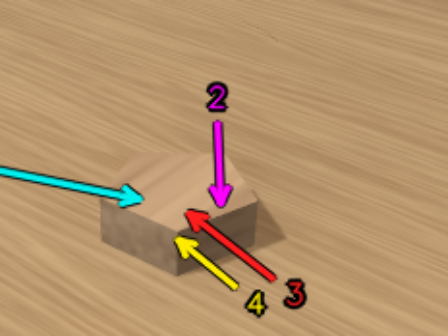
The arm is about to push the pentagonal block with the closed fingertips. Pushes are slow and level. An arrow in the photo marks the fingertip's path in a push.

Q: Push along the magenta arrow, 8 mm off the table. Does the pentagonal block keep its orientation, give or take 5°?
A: No
